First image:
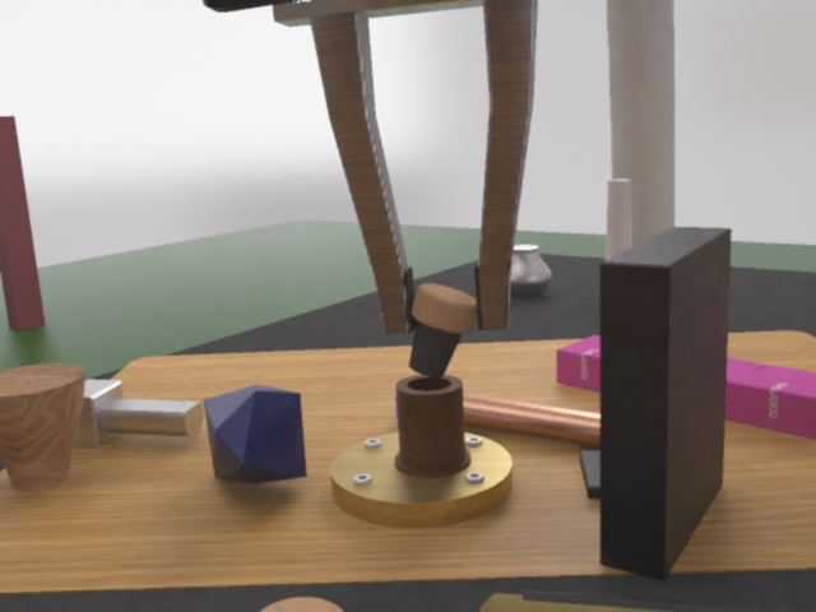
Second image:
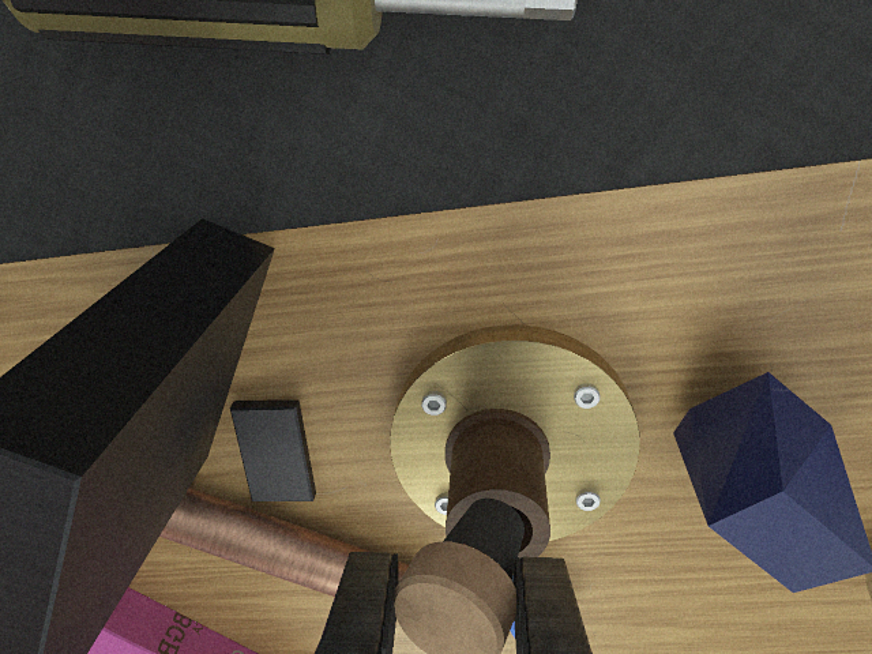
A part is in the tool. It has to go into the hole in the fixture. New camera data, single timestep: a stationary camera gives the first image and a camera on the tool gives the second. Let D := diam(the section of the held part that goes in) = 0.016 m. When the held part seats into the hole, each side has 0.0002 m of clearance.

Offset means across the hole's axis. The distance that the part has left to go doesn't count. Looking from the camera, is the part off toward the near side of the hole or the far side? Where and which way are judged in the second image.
Near side

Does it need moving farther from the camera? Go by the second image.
Yes.

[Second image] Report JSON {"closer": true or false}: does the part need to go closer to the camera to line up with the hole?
{"closer": false}

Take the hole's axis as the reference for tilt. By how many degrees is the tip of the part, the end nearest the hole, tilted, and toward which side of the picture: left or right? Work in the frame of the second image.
19.1° to the right

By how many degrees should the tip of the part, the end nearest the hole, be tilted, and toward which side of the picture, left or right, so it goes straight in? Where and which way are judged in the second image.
19.1° to the left
